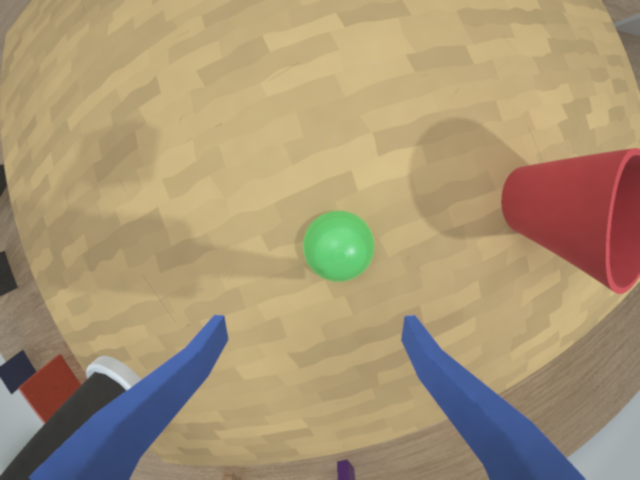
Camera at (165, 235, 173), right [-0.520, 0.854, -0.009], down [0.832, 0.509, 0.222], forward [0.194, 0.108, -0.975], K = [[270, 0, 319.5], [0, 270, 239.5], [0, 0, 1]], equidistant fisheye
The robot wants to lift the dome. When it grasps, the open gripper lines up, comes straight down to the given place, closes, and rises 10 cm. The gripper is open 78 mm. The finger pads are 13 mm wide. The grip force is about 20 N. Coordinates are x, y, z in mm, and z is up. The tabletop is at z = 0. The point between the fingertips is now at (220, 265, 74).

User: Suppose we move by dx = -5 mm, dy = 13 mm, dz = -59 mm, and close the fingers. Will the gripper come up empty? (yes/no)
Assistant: yes

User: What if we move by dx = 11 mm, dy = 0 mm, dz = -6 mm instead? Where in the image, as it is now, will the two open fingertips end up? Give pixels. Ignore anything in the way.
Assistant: (222, 337) and (384, 339)

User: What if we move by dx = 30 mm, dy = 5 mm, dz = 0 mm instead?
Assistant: (215, 372) and (372, 378)

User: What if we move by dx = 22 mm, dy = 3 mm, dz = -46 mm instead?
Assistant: (241, 317) and (365, 319)

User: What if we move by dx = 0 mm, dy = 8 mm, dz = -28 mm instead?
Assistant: (256, 309) and (400, 308)
